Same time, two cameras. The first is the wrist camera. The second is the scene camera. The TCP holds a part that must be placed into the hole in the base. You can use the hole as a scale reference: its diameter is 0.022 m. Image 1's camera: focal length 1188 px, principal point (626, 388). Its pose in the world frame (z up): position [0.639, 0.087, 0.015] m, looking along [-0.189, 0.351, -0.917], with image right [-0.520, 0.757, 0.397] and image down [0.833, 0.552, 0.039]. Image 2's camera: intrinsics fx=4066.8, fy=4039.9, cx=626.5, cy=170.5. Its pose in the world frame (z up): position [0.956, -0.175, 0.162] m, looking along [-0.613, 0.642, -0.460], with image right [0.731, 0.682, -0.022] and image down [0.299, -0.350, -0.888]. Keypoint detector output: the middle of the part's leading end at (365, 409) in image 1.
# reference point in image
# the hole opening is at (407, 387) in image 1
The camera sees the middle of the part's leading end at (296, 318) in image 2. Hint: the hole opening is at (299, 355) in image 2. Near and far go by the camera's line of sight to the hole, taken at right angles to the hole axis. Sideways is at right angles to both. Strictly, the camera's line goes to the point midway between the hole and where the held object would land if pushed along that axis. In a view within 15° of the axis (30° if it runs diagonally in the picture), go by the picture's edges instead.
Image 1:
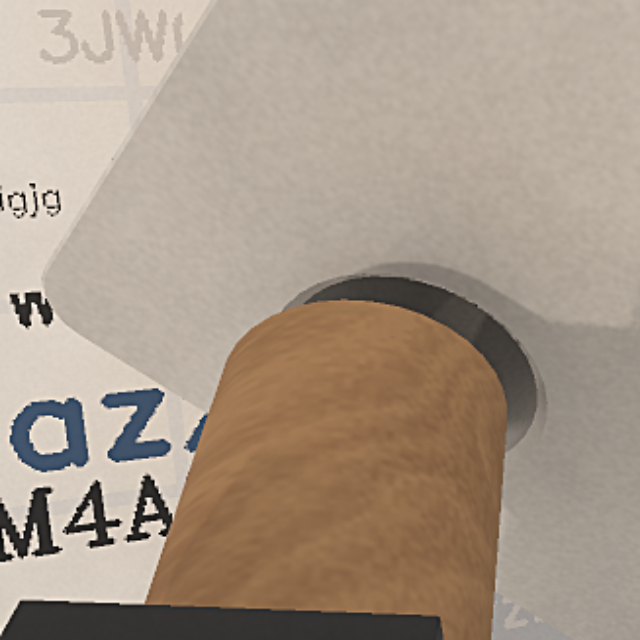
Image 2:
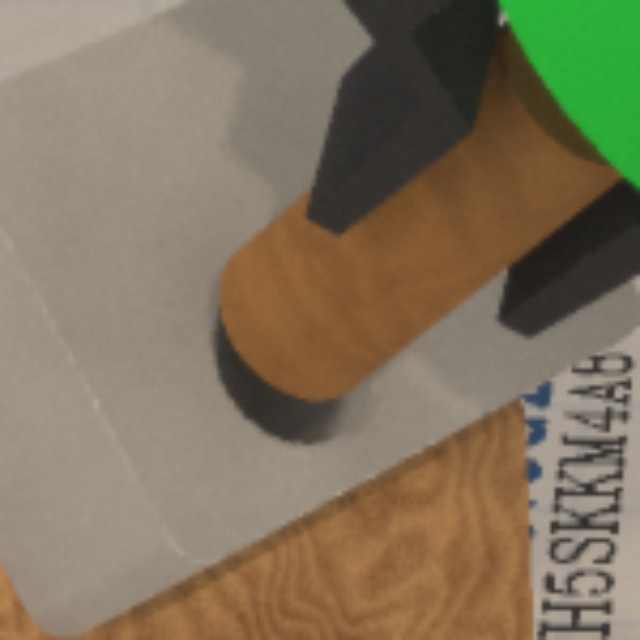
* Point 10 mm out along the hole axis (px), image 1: (371, 472)
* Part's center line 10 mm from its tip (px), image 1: (346, 507)
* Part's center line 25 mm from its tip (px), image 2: (411, 224)
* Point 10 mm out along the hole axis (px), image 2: (340, 331)
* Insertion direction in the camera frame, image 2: [-0.55, 0.33, 0.77]
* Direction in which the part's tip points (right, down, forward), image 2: [-0.59, 0.47, 0.66]
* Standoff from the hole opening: 8.2 mm
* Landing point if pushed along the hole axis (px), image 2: (263, 338)
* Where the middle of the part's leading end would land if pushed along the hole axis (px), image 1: (397, 341)
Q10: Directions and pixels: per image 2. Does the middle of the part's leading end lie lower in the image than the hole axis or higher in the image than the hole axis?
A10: Higher
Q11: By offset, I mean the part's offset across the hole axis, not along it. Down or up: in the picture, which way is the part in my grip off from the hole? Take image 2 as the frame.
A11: up
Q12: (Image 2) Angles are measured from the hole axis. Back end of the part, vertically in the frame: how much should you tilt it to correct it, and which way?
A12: 6°, down
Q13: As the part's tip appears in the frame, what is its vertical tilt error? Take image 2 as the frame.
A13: Tip tilted down
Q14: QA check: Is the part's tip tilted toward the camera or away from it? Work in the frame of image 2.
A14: The tip is tilted 8° toward the camera.
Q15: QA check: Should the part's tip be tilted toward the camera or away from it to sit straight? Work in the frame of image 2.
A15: The tip should be tilted 8° away from the camera.
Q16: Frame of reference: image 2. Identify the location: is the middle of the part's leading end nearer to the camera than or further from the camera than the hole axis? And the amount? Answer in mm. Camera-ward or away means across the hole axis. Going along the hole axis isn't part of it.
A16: 3.3 mm nearer
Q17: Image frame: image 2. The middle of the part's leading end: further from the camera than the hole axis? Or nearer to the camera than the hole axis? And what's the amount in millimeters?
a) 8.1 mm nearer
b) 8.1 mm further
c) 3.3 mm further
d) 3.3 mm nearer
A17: d
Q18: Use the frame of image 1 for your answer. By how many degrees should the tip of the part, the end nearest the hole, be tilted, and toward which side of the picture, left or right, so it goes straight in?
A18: 9° to the right
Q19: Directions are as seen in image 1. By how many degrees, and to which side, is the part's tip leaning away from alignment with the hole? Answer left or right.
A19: 9 degrees, left
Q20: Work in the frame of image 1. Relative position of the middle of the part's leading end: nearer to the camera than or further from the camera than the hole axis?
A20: Nearer
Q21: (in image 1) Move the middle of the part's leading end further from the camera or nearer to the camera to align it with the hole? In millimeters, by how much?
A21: 4.6 mm further
